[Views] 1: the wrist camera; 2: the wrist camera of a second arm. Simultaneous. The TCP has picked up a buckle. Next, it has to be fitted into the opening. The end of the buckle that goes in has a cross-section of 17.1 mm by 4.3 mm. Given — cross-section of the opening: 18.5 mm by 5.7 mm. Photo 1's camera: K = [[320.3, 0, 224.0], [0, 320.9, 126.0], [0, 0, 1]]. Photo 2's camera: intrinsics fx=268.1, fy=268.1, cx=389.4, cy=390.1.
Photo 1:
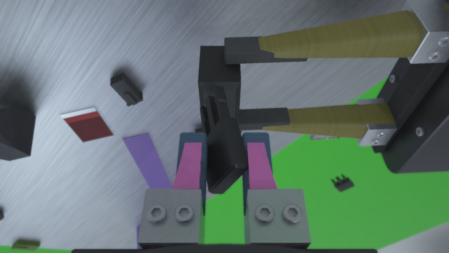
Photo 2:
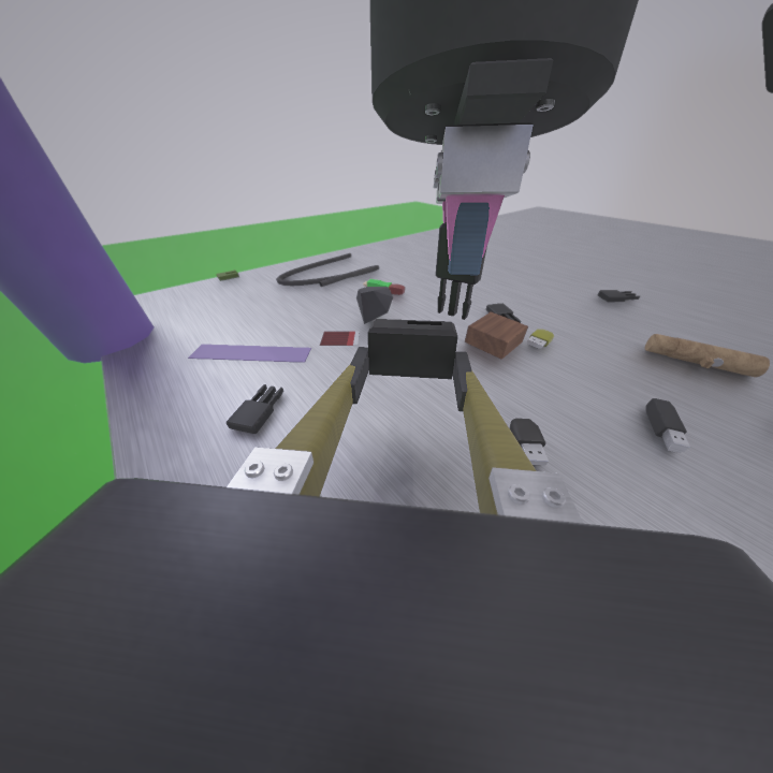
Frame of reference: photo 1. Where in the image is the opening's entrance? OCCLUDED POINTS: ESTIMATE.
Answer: (214, 110)
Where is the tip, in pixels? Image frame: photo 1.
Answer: (211, 97)
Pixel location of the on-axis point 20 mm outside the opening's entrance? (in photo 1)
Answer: (213, 145)
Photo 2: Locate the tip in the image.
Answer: (452, 314)
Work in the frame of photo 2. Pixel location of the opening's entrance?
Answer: (424, 323)
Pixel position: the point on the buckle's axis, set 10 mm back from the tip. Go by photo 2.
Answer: (454, 295)
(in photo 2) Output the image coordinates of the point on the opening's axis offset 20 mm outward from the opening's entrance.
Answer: (427, 283)
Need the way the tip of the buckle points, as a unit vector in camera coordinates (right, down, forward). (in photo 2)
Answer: [0.02, 0.74, 0.67]
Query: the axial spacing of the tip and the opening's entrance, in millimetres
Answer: 4.7
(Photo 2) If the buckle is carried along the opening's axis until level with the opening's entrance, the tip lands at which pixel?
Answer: (451, 323)
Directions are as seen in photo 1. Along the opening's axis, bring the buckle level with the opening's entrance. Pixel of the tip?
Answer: (211, 89)
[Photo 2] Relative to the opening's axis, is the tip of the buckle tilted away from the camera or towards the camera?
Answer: Away
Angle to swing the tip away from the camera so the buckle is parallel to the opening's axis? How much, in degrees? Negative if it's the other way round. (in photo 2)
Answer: -10
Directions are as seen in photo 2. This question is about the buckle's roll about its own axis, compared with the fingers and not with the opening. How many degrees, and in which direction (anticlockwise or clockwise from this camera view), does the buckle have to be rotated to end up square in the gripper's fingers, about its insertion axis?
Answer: 28°, anticlockwise
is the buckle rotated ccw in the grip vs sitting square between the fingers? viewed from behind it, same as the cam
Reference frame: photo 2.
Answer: no
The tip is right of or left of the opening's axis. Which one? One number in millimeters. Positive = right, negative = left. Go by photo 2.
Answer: +13.9
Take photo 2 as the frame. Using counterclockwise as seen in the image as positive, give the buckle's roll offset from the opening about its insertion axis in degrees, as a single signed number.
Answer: -28
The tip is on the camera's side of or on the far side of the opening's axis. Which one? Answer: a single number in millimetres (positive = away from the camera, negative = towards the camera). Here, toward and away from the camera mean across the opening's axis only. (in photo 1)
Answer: -14.0
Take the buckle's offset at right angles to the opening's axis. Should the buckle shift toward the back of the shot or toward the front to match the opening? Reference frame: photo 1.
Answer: Toward the back
